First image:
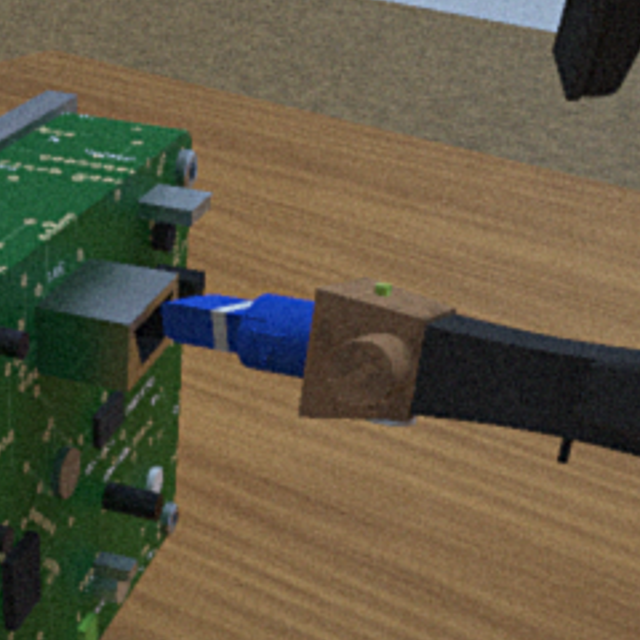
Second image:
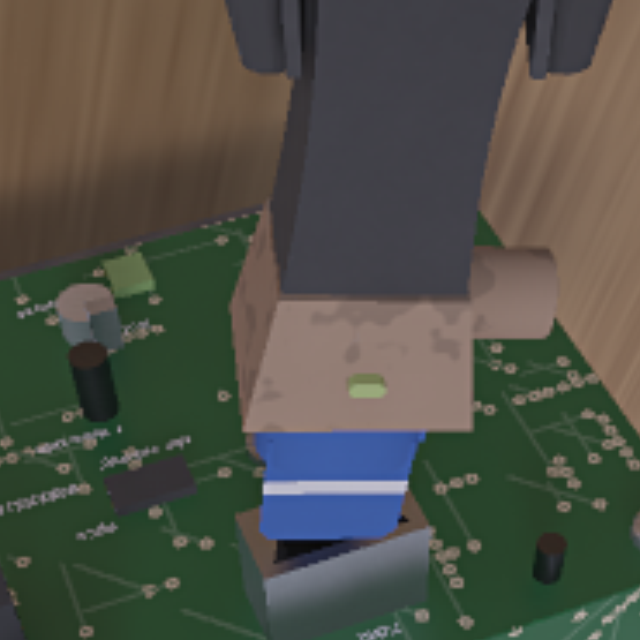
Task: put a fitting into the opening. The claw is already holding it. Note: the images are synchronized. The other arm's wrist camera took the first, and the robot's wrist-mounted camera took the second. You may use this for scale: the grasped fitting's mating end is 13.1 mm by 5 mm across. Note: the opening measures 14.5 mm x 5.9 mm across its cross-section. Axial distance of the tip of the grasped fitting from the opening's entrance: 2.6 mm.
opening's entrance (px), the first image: [153, 331]
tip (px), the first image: [177, 316]
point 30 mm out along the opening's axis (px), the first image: [387, 376]
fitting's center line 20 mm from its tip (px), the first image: [327, 343]
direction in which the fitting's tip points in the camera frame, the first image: [-0.90, -0.25, 0.36]
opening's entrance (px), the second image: [332, 520]
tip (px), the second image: [323, 522]
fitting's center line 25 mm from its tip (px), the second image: [354, 328]
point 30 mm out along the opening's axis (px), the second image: [321, 281]
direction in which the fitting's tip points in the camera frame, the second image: [-0.13, 0.55, 0.83]
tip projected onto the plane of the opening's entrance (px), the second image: [324, 539]
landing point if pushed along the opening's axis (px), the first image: [158, 312]
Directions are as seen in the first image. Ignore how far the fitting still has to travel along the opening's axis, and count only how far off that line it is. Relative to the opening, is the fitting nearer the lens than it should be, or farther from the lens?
Farther
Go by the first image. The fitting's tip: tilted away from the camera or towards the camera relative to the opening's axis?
away
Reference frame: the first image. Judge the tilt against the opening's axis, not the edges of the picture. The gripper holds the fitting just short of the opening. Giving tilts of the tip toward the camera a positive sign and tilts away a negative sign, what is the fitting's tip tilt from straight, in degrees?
-8°
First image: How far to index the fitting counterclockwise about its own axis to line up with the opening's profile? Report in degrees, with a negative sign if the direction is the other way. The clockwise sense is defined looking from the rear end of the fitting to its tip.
+15
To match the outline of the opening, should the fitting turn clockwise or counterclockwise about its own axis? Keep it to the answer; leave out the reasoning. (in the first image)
counterclockwise
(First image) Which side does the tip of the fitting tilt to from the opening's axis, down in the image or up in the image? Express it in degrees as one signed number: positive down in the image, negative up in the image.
0
